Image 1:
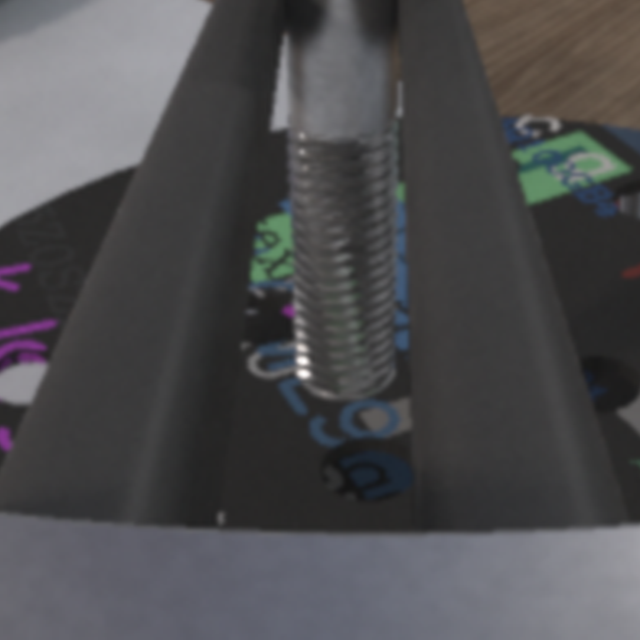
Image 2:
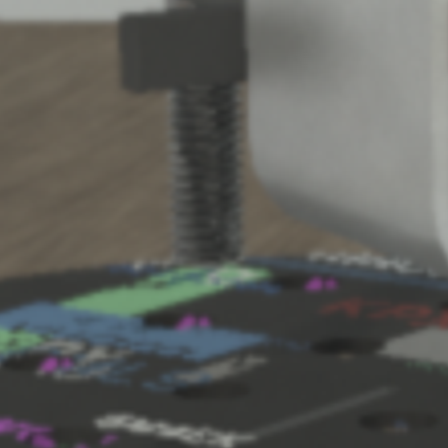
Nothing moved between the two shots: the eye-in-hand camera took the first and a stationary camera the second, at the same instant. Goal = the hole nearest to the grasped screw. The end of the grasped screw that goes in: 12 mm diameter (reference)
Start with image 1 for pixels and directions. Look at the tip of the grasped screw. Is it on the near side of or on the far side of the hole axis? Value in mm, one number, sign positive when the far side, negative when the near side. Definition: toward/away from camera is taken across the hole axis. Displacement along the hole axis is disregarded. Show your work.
Image 1: bottom at (346, 371), hole at (368, 468)
Image 2: bottom at (208, 261), hole at (211, 390)
Let g be the gap along the axis, d the offset away from image 1's camera, and s the offset to the right in image 1
s ≈ -2.7 mm
In image 1 it looks 11.9 mm out along the axis: 0.71 g + 0.7 d + 0.01 s = 11.9
In image 2 it looks 20.1 mm out along the axis: 0.97 g + 0.21 d + 0.1 s = 20.1
Solving: g = 22.2 mm, d = -5.5 mm
Answer: -5.5
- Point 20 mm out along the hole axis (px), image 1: (368, 356)
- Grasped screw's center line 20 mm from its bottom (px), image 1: (344, 238)
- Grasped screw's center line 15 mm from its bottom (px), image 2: (206, 167)
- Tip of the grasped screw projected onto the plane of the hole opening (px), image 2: (211, 399)
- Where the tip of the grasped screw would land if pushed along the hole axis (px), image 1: (348, 496)
